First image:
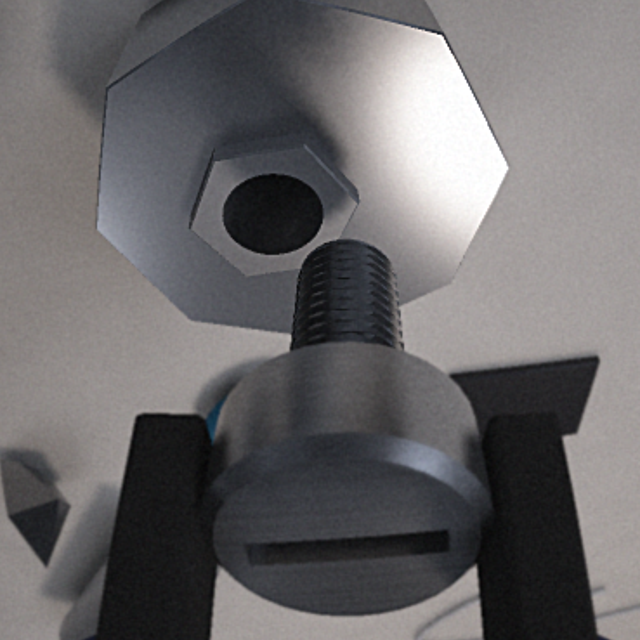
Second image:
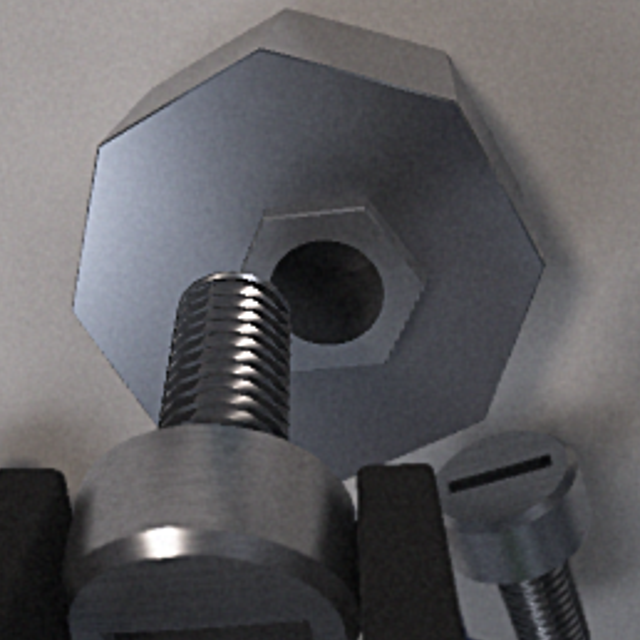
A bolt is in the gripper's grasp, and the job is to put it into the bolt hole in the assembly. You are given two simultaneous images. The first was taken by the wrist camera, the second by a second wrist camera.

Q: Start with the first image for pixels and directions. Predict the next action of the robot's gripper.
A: Tilt the bolt's tail end 5° right and 11° away from the camera, pivoting on its tip. Shift the bolt 11.4 mm left and 3.5 mm towards the camera. Then guide it straight in.
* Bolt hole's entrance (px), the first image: (273, 216)
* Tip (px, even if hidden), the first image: (346, 280)
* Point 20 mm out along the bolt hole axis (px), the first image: (273, 296)
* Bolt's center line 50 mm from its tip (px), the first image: (346, 536)
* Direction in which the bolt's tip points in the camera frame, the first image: [0.00, -0.58, 0.82]
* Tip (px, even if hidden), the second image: (234, 315)
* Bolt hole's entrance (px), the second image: (326, 294)
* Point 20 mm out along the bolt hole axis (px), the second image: (315, 361)
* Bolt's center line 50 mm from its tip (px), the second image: (207, 625)
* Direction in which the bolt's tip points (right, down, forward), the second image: [-0.01, -0.57, 0.82]
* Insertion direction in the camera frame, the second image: [0.08, -0.41, 0.91]
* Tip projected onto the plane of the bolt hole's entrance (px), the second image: (248, 273)
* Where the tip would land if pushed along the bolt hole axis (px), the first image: (340, 227)
